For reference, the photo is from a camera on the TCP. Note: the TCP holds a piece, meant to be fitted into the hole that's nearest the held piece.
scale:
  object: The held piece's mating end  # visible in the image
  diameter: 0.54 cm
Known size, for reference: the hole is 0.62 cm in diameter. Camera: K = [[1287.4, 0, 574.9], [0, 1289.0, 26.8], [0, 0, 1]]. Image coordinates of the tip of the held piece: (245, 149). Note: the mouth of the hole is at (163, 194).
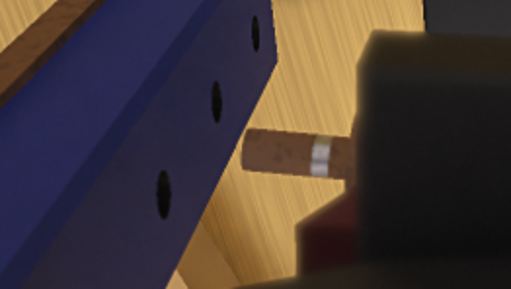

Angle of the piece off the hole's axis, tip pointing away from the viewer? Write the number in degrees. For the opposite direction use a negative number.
-1.2
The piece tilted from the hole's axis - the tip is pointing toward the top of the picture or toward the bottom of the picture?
up
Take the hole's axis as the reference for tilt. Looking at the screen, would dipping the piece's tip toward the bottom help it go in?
Yes
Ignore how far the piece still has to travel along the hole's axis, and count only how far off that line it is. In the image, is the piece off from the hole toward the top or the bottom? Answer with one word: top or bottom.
top
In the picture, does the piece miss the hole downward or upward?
It misses upward in the picture.
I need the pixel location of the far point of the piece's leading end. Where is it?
(250, 149)
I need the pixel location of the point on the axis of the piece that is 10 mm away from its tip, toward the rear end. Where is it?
(325, 156)
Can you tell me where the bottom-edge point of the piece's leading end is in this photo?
(243, 170)
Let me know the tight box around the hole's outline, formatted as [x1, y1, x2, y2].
[156, 169, 170, 219]
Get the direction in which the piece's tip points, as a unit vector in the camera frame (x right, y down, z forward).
[-0.99, -0.10, -0.04]
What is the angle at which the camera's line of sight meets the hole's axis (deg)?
73.9 degrees
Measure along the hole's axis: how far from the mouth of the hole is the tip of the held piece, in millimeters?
11 mm
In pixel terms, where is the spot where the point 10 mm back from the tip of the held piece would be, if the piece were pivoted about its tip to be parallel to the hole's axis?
(326, 145)
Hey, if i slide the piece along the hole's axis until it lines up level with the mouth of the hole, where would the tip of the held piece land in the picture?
(160, 153)
